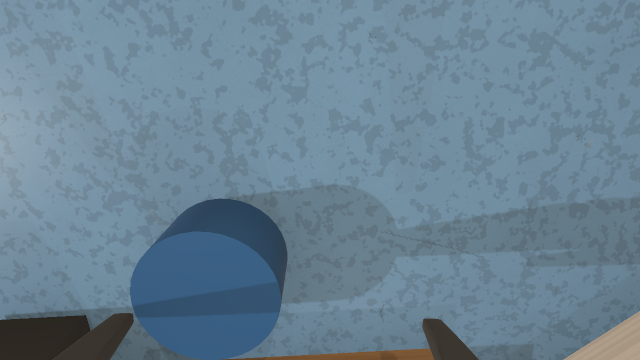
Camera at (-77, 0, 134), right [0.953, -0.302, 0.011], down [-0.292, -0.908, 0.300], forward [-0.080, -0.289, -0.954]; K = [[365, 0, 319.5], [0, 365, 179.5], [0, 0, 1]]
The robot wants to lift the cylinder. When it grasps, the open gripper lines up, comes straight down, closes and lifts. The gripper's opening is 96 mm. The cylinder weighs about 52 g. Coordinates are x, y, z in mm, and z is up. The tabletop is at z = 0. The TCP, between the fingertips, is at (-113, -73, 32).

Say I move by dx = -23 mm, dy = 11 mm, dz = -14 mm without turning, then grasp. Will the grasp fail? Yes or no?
No

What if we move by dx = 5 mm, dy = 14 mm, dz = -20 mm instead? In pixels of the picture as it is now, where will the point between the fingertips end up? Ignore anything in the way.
(284, 251)

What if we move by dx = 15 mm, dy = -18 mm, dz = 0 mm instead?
(336, 350)
